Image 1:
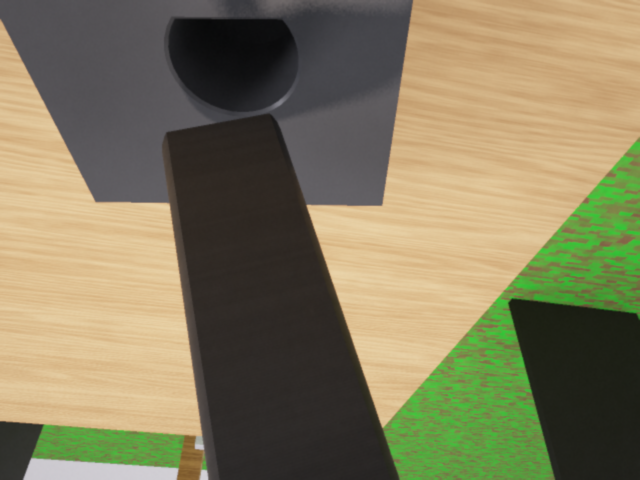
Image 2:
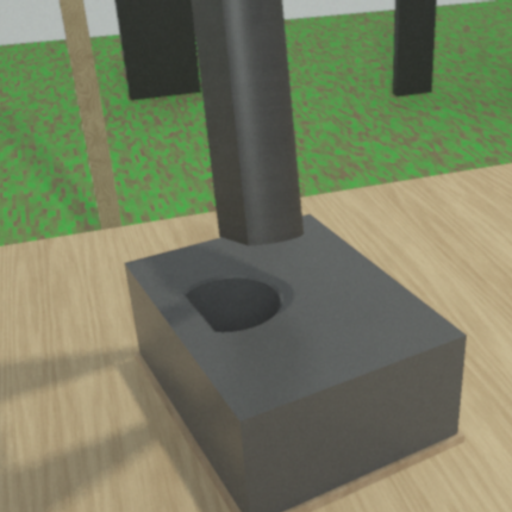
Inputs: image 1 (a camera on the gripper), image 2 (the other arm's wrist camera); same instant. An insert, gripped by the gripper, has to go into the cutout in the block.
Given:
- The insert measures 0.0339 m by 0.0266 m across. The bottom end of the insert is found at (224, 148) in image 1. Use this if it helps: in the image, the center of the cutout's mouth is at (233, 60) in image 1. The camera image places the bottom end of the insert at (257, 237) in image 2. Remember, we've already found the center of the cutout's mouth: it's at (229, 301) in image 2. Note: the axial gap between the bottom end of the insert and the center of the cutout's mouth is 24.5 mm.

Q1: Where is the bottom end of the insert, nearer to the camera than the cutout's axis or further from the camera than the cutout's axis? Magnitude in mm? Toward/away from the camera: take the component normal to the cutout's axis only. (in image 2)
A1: further, 3.7 mm
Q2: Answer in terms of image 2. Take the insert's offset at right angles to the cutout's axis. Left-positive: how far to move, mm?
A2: 12.4 mm
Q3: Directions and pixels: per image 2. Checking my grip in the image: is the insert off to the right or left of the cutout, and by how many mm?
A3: Right, 12.4 mm
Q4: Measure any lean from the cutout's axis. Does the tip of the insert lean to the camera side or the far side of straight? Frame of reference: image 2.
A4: It leans to the camera side, by 18°.
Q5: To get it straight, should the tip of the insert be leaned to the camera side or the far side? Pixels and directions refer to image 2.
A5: Lean it 18° to the far side.
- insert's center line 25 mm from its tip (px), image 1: (240, 216)
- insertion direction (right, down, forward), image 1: [0.02, -0.77, 0.63]
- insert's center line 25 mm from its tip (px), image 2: (250, 168)
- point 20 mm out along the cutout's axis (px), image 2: (225, 255)
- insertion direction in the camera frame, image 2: [0.01, 0.86, 0.52]
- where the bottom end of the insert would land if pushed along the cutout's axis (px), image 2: (261, 293)
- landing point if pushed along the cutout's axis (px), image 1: (235, 97)
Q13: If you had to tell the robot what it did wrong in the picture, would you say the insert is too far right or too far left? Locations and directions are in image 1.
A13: I'd say it's too far right.
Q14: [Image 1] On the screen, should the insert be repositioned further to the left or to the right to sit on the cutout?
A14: It should be repositioned further to the left.
